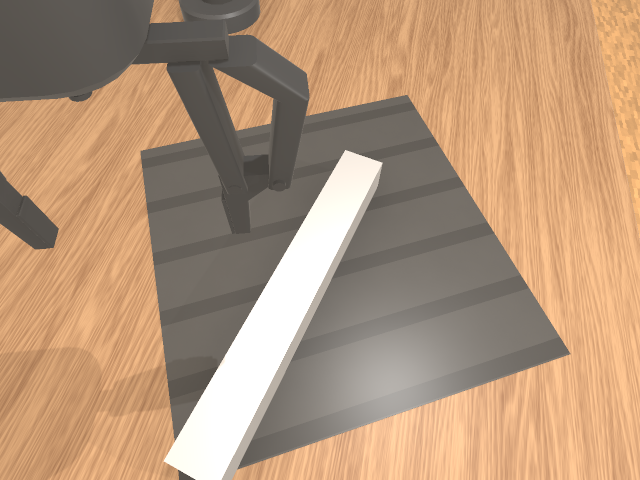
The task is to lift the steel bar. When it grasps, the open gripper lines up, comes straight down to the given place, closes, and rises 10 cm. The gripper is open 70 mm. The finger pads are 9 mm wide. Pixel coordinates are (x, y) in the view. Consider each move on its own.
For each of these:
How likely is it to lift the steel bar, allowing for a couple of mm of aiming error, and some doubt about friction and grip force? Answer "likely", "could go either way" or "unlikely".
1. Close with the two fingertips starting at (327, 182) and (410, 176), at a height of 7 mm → unlikely
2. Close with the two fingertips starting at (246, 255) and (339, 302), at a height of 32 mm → unlikely
